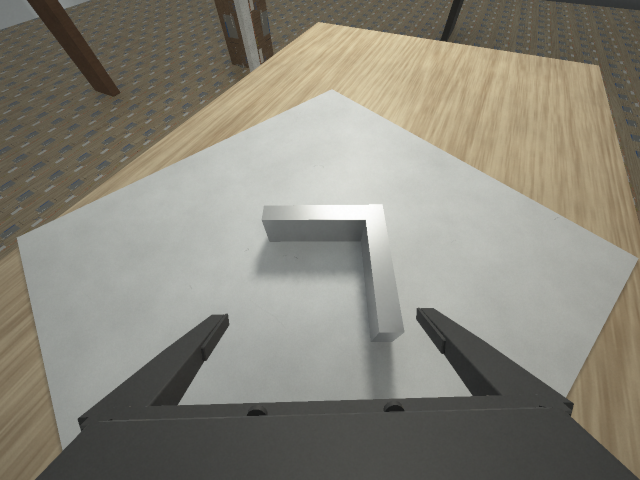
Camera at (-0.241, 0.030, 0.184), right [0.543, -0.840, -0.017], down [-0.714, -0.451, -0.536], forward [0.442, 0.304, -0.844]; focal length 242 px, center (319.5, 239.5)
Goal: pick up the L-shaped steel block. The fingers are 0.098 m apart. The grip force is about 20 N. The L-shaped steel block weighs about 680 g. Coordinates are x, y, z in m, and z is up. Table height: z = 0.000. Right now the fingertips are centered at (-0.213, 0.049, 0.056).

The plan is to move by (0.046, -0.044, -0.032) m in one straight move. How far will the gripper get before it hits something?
All the way

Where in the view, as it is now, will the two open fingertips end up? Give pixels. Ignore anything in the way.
(341, 308) and (489, 303)

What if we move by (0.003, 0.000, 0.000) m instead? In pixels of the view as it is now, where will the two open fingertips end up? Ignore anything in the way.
(232, 314) and (418, 308)

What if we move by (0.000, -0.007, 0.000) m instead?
(238, 326) and (428, 320)

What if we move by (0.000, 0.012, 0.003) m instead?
(211, 305) and (396, 300)

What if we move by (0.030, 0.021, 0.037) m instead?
(216, 220) and (422, 214)
